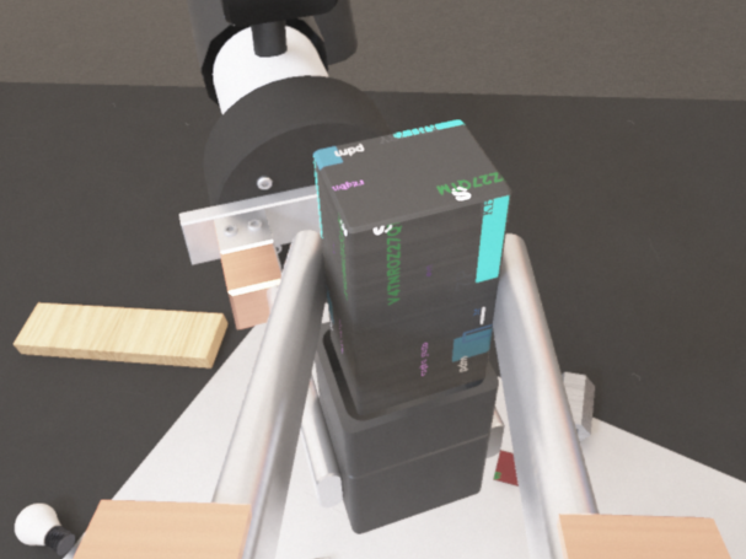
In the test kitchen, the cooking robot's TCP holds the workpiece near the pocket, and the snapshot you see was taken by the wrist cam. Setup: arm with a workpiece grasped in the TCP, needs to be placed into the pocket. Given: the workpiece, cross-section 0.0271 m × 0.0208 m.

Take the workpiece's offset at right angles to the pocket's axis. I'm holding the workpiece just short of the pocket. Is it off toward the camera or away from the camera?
It's off toward the camera.
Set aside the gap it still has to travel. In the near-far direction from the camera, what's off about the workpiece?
It's too near the camera.
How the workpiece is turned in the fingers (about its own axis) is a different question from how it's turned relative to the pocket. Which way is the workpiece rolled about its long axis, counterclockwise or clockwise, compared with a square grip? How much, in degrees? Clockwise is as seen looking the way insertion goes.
Counterclockwise, 21°
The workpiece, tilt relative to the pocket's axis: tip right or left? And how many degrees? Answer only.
0°
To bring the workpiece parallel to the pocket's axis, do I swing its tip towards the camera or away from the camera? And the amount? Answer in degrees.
0°
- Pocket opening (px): (402, 355)
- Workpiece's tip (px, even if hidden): (406, 357)
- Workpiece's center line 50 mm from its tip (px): (409, 171)
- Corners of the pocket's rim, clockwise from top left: (318, 330), (445, 295), (491, 382), (351, 425)
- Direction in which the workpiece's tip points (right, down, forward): [0.01, 0.74, 0.67]
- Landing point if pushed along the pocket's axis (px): (405, 399)
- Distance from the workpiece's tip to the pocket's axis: 11.7 mm
